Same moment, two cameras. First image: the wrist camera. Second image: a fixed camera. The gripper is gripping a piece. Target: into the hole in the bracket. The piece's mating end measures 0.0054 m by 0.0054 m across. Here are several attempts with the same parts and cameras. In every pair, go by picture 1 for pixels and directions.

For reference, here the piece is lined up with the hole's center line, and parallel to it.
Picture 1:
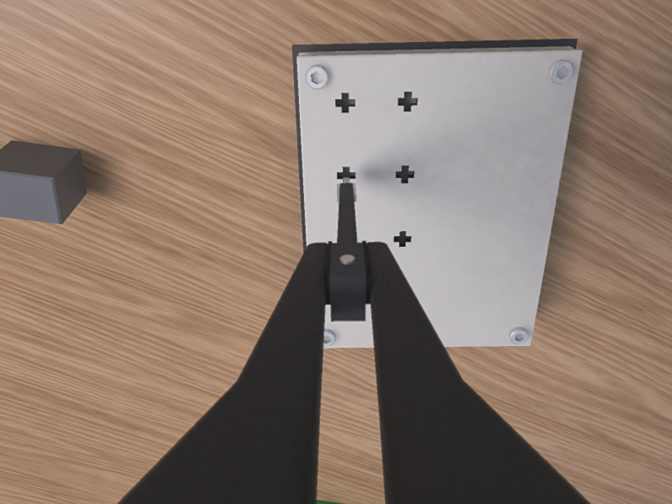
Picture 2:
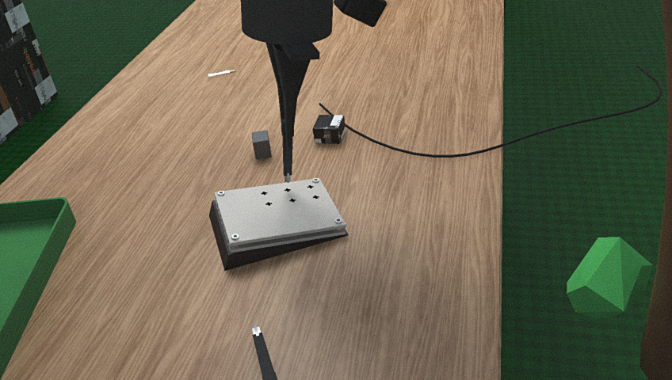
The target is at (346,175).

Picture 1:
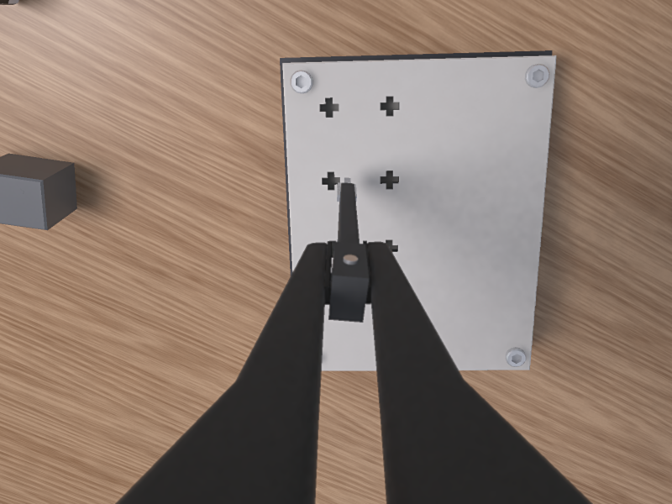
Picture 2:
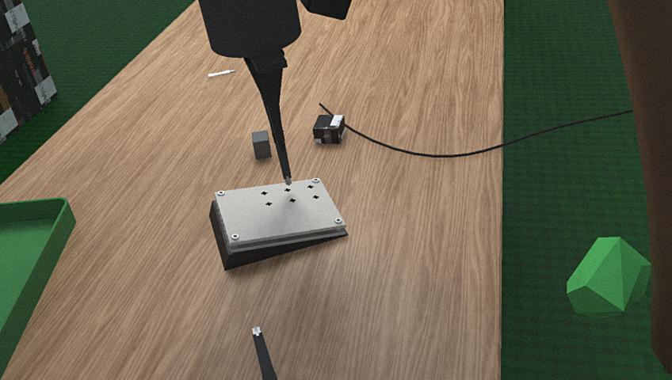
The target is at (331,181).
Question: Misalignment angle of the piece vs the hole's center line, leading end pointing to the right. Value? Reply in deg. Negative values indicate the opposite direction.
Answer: -1.2
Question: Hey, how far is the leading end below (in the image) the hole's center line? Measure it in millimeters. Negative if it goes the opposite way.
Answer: 0.0
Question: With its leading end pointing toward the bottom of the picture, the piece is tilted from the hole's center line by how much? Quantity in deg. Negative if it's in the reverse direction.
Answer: -10.7
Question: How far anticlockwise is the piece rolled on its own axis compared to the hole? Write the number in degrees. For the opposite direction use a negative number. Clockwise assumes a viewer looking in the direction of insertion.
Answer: -6.6

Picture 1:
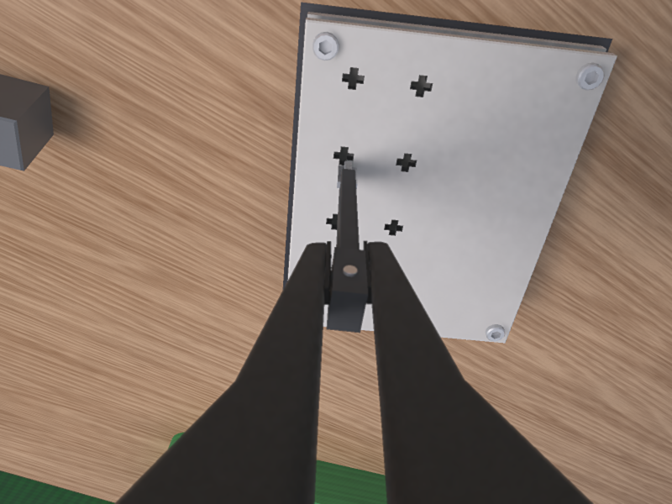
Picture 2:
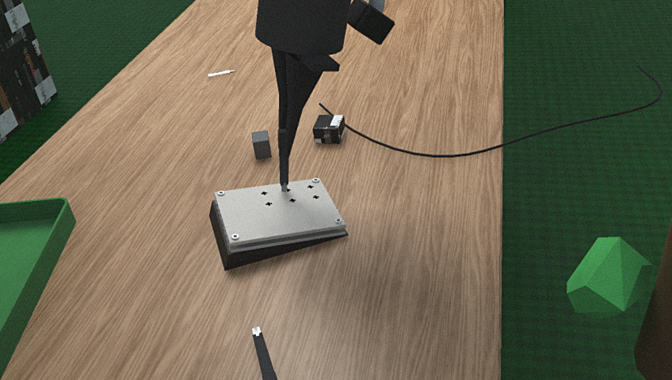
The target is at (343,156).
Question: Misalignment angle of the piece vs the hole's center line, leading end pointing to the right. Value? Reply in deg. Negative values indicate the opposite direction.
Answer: 0.0
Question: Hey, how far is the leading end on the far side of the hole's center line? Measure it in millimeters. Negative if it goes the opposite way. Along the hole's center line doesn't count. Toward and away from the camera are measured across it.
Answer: +3.8
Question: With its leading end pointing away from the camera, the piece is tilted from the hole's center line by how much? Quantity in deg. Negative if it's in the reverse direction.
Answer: 0.0
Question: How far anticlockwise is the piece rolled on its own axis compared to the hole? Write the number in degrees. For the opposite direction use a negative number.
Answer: -1.0

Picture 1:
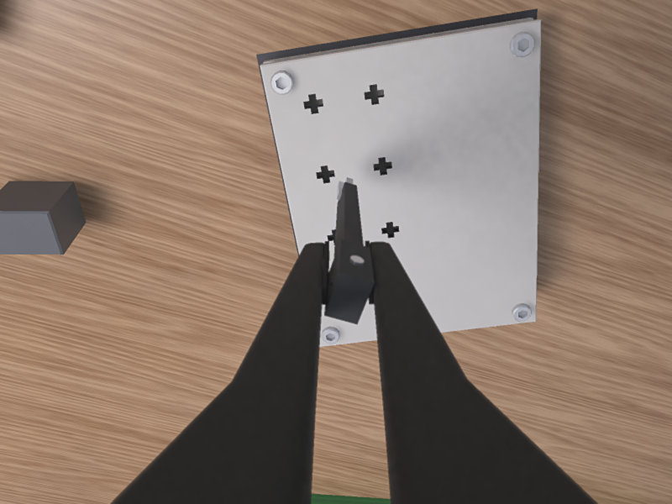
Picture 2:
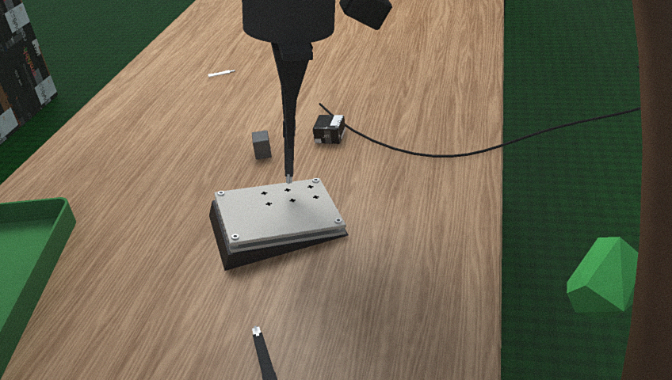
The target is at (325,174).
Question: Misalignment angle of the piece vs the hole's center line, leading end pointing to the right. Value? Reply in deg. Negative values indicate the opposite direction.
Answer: 0.0
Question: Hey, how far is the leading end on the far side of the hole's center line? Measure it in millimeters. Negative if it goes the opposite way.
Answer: -0.9
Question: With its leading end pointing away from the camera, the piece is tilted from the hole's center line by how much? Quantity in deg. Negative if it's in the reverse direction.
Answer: 0.0
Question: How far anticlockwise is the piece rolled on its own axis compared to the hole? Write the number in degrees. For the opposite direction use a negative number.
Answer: -26.4

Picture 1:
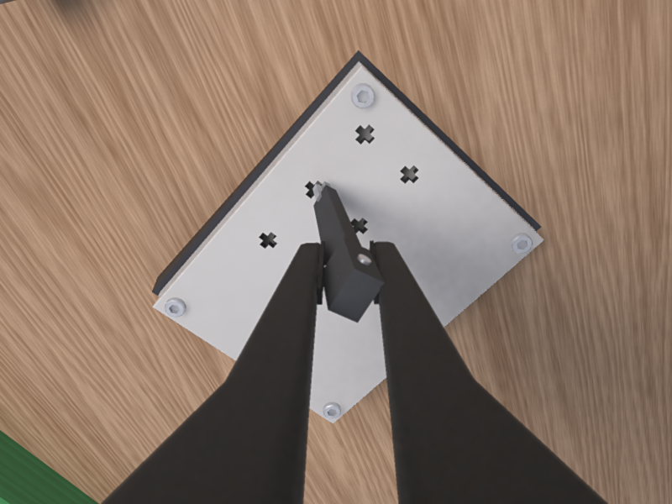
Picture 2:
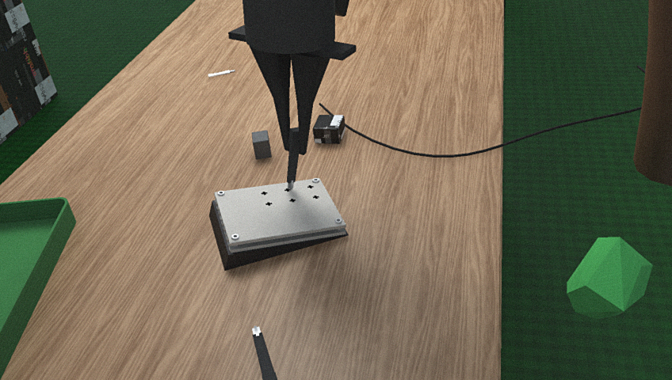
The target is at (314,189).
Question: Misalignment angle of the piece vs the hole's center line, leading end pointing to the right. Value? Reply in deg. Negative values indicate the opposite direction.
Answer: -5.2
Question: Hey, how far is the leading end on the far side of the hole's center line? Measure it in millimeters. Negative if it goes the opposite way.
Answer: -0.8
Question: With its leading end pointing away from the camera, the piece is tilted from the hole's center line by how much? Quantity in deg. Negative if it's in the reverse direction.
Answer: +1.0
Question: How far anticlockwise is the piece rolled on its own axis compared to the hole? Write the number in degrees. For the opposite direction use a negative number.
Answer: +11.5
